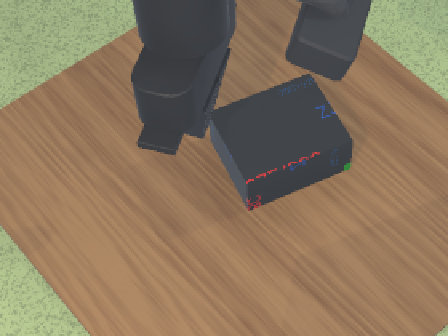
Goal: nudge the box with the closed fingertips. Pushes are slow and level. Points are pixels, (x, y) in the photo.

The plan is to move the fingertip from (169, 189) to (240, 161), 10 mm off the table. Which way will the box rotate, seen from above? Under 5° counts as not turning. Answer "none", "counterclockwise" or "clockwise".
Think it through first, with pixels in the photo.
In the photo, it goes mostly right.
The center of mass is at (279, 140). Projected to the push's height, it's at (279, 146).
The push's line passes through the center of mass.
Pushing right, through the center of mass, slides it with almost no turn.
Answer: none
